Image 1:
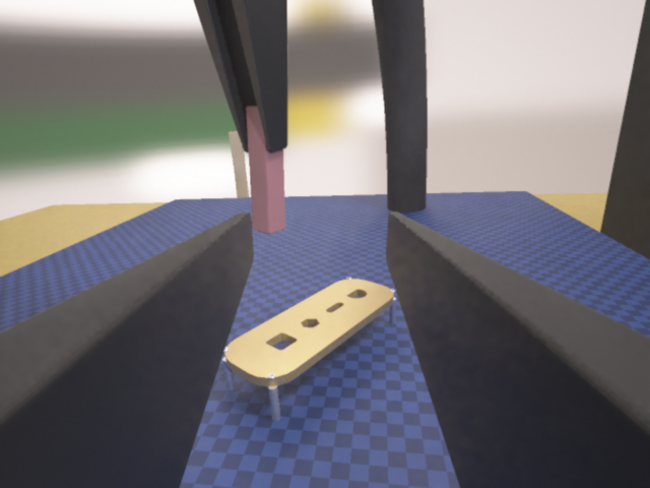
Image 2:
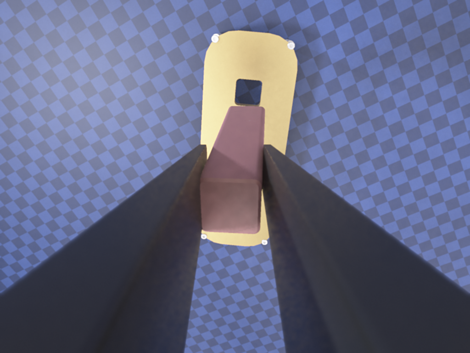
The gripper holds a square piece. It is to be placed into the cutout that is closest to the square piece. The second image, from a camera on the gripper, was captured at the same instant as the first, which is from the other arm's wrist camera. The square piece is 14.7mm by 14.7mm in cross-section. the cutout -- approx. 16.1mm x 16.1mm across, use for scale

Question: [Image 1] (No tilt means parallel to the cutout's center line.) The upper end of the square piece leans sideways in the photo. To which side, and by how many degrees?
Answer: Right, 3°

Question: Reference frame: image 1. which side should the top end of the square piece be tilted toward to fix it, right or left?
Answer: left

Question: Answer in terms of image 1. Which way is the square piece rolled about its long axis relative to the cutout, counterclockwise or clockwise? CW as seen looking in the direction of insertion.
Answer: counterclockwise
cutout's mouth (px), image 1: (281, 341)
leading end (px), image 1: (269, 229)
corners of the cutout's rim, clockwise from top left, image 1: (264, 342), (281, 331), (298, 339), (281, 351)
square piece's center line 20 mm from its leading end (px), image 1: (267, 195)
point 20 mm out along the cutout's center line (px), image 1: (278, 314)
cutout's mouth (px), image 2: (248, 93)
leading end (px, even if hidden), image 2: (246, 123)
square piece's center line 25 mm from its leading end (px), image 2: (242, 144)
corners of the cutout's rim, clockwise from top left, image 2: (236, 78), (263, 80), (260, 107), (234, 105)
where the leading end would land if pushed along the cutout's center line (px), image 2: (248, 91)
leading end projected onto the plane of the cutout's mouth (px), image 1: (280, 341)
